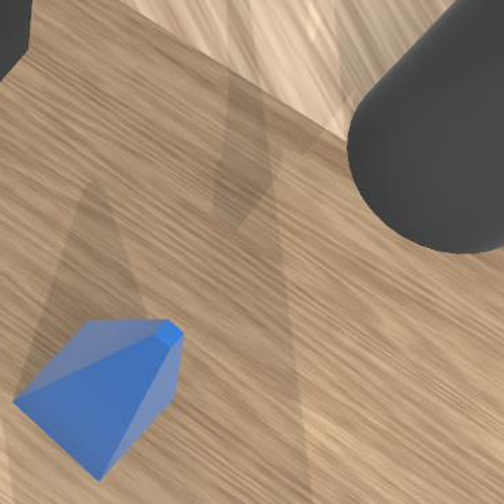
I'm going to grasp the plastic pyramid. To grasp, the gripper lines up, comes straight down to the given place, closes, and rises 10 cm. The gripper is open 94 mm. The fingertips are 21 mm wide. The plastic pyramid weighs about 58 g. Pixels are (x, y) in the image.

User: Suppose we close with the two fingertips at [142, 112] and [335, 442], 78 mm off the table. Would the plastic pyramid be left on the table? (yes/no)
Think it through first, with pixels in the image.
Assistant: Way in: clear.
Between the pads: nothing. They close 12 mm to the side of it.
Answer: yes
